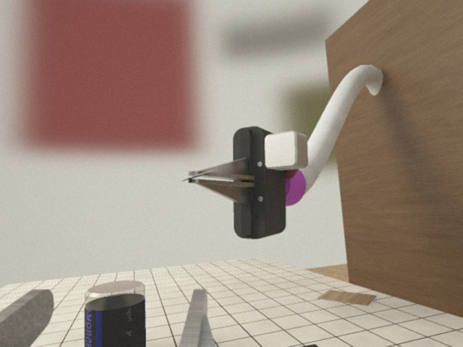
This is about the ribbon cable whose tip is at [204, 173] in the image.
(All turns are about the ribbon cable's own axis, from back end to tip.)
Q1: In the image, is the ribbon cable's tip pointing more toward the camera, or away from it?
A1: Toward

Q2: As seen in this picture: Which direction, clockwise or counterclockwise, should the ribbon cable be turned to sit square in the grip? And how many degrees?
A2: Clockwise, 16°

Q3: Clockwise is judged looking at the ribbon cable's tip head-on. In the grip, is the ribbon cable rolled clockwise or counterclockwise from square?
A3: Counterclockwise

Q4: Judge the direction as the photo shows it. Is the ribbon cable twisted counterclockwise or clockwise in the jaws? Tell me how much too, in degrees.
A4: Counterclockwise, 16°

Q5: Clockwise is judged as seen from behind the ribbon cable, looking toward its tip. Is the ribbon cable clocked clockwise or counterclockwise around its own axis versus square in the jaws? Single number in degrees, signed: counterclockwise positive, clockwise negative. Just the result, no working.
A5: -16
